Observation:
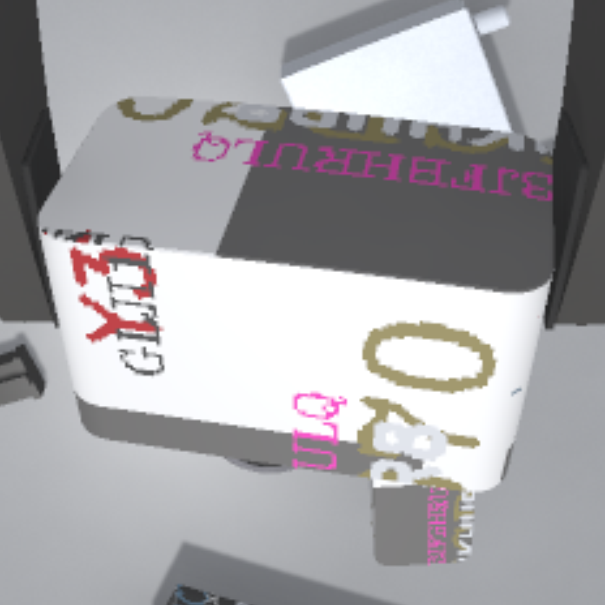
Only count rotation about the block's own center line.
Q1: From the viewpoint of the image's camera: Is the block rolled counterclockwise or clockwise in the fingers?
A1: clockwise
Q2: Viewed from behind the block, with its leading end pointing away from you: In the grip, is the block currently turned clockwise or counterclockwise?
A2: clockwise
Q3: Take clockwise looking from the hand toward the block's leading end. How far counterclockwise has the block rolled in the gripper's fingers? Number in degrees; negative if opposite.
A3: -10
